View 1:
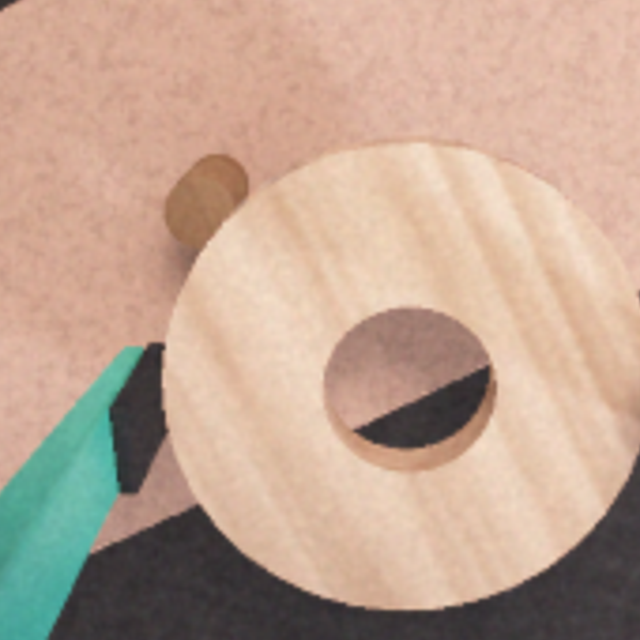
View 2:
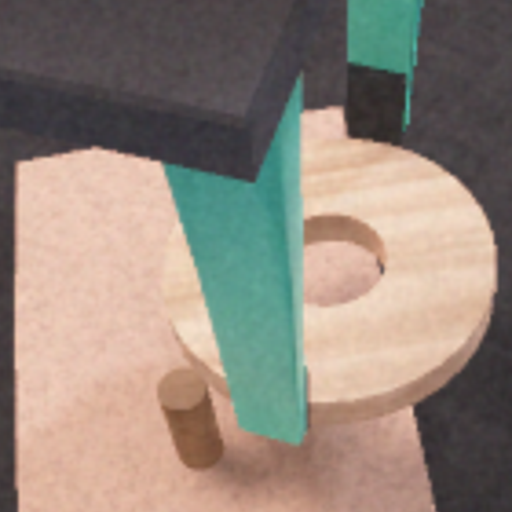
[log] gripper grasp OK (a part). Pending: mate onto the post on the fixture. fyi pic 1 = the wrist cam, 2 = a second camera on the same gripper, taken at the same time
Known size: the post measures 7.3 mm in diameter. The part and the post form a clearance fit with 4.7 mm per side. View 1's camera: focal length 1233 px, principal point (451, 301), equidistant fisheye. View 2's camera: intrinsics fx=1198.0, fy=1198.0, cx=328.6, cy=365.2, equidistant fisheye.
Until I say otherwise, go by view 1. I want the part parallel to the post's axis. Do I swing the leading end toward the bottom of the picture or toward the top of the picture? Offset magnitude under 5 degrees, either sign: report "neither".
neither

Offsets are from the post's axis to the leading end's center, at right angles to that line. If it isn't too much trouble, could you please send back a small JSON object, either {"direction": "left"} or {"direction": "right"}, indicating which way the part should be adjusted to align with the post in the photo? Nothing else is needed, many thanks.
{"direction": "left"}

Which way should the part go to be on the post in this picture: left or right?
left

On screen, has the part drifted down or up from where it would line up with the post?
Down

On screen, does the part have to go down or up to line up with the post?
Up
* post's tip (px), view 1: (199, 212)
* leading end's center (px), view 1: (407, 371)
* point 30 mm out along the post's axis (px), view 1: (152, 281)
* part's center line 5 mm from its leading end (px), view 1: (409, 387)
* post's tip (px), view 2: (181, 388)
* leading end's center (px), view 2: (330, 285)
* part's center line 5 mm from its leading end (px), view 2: (328, 264)
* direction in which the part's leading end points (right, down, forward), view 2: [0.07, 0.55, 0.83]
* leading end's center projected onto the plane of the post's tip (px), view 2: (331, 297)
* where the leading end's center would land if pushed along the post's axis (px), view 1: (405, 363)
